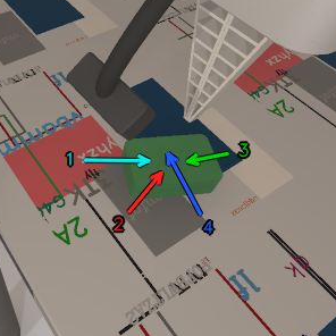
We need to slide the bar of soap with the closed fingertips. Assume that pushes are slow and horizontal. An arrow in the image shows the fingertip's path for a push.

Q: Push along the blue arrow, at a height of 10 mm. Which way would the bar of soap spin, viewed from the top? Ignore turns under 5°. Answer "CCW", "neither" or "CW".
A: CCW
